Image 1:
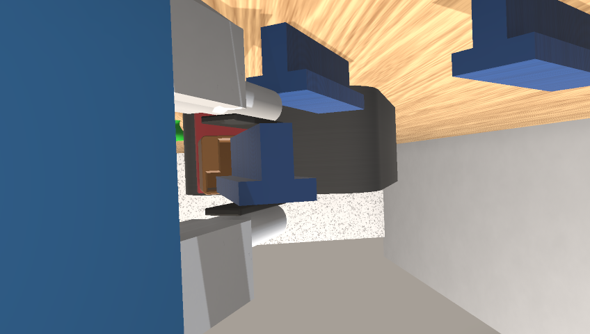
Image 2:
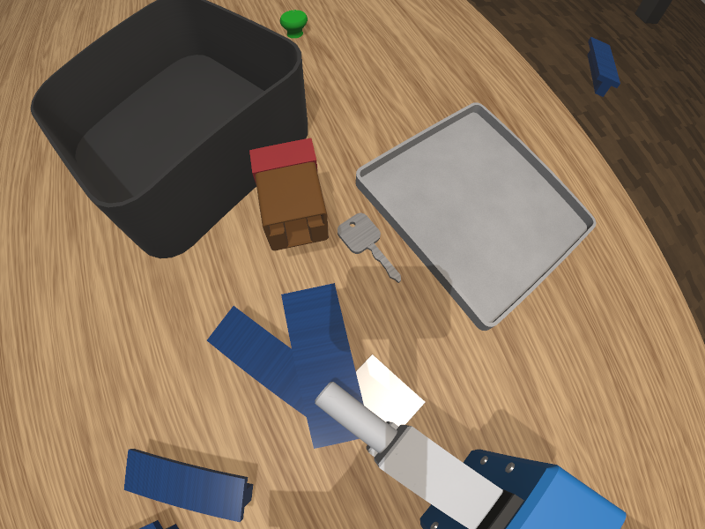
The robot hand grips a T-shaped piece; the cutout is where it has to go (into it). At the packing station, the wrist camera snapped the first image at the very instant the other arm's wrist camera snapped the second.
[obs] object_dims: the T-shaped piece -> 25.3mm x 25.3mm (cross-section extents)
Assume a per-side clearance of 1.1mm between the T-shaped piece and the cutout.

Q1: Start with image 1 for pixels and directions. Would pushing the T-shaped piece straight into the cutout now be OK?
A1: Yes. It's lined up and straight, so guide it straight in.
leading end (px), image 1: (242, 164)
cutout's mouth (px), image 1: (231, 164)
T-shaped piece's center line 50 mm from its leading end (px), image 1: (263, 163)
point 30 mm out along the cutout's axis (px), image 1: (240, 163)
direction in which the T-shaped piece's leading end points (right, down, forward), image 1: [-0.28, 0.00, 0.96]
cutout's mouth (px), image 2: (297, 233)
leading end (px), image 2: (309, 296)
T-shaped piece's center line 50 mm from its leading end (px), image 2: (332, 397)
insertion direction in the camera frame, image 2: [-0.23, -0.91, 0.34]
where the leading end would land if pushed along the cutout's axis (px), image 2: (296, 233)
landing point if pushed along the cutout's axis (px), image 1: (232, 164)
